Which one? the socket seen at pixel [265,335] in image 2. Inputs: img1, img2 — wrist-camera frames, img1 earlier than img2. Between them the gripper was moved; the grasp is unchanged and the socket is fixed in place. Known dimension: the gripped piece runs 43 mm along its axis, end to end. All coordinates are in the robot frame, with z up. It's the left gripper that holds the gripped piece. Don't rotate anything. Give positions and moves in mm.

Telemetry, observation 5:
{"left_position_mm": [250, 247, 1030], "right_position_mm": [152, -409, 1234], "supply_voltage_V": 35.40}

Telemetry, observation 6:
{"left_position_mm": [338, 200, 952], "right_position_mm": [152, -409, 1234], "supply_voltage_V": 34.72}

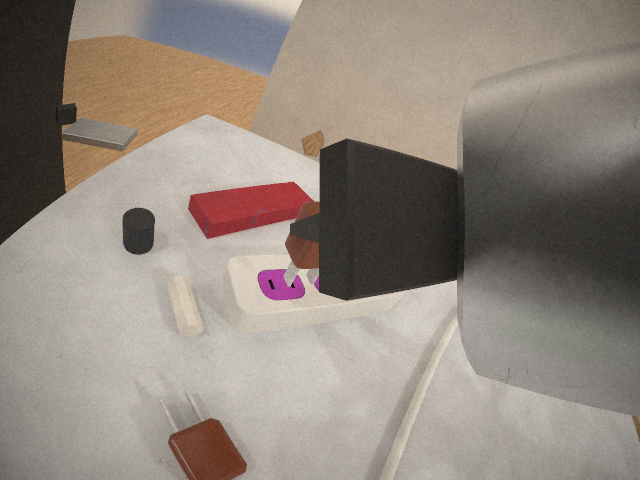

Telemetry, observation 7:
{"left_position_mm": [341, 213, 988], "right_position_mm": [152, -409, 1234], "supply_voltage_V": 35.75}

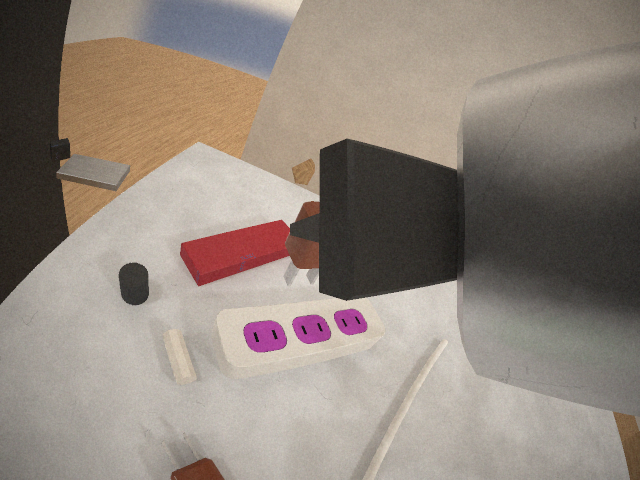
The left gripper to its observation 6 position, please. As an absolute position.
[338, 200, 952]
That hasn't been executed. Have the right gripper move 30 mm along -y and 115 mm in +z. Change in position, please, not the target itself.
[0, -30, 115]
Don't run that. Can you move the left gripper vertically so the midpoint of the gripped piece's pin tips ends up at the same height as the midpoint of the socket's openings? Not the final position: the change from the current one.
[0, 0, -57]
